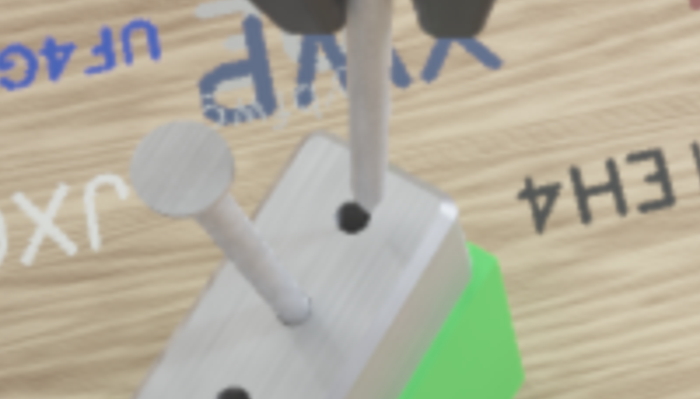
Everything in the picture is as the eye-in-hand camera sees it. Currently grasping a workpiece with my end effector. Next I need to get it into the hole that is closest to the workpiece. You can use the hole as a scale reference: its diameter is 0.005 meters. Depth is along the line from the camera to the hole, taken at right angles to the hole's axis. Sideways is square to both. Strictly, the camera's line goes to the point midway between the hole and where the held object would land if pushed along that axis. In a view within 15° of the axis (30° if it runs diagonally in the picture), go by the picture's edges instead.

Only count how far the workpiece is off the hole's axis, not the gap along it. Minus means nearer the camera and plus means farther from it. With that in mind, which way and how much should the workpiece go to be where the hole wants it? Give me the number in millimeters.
+1.2 mm
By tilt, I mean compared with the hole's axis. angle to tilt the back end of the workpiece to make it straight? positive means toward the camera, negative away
-4.9°
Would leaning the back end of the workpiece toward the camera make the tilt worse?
Yes
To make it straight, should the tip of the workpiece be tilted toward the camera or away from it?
The tip should be tilted 4.9° toward the camera.
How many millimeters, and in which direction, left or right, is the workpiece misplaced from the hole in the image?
2.4 mm, right
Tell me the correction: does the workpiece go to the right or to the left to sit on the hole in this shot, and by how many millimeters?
To the left, 2.4 millimeters
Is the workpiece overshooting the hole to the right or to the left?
right
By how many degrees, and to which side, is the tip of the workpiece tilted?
9.3° to the left
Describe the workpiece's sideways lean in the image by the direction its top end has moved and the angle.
Right, 9.3°
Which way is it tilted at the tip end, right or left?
left
